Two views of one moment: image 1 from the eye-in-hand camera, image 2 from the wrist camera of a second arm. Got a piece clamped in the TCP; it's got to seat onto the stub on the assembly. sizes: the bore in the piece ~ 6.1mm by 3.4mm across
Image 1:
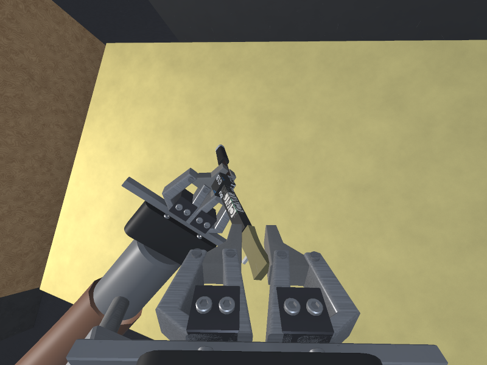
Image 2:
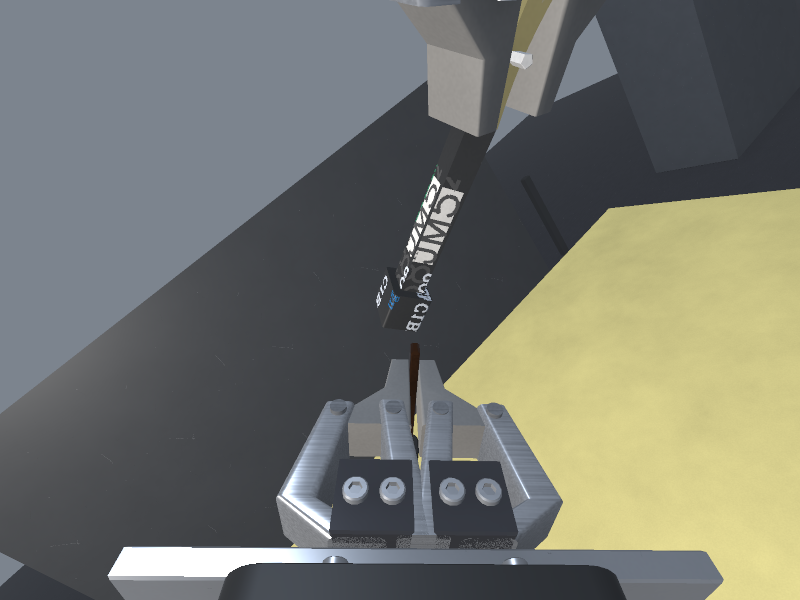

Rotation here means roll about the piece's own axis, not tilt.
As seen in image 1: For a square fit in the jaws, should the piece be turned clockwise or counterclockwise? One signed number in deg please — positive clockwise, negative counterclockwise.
-31
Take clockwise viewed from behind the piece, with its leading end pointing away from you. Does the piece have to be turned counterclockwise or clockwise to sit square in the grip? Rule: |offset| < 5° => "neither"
counterclockwise
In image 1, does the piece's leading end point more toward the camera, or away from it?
away
